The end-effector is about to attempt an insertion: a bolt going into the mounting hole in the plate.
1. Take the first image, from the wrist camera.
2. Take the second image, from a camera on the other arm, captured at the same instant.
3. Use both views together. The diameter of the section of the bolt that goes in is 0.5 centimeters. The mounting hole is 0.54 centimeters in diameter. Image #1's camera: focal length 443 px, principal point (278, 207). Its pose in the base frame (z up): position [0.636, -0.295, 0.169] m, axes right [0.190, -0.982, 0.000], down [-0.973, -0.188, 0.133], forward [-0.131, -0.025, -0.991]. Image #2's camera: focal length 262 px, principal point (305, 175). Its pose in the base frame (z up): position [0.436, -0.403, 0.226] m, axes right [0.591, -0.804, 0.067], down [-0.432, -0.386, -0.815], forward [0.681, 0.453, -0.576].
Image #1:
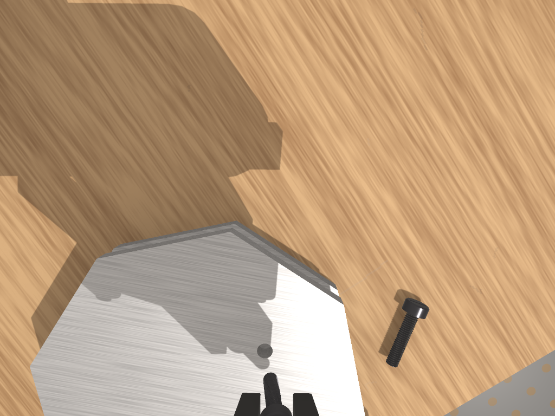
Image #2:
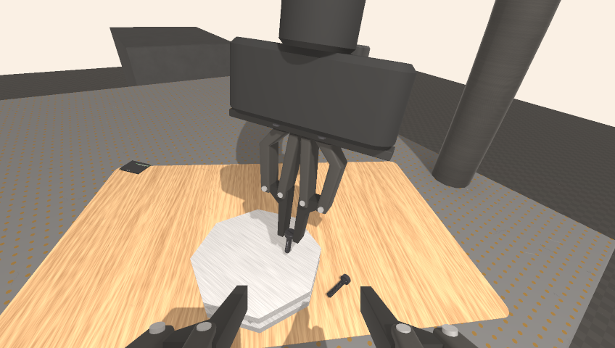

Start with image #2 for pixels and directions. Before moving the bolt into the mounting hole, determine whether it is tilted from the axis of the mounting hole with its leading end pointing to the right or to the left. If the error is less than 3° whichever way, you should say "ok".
Left
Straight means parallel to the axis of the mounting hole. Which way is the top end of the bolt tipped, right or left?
It's tipped right.
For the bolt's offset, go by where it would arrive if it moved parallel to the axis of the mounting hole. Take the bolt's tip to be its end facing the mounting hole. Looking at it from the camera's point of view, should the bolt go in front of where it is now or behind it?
behind
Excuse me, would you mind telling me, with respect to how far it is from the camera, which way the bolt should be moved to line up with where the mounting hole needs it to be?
Farther from the camera
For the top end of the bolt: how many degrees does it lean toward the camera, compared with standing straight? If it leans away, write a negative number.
+2°
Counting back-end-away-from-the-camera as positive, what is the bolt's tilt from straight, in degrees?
-2 degrees
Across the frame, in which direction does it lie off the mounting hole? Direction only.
left
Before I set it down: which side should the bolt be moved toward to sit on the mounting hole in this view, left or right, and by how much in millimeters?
Right, 1 millimeter
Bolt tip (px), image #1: (270, 379)
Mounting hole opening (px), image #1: (264, 351)
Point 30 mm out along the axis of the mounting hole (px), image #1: (261, 399)
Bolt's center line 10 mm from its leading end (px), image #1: (272, 395)
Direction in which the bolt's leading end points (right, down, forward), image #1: [-0.09, -0.13, 0.99]
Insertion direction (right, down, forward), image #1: [0.00, -0.13, 0.99]
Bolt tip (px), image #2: (287, 251)
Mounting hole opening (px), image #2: (288, 249)
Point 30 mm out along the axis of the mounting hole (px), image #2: (289, 227)
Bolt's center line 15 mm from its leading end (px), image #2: (289, 240)
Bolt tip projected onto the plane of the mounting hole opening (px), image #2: (287, 255)
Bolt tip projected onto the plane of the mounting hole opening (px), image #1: (270, 369)
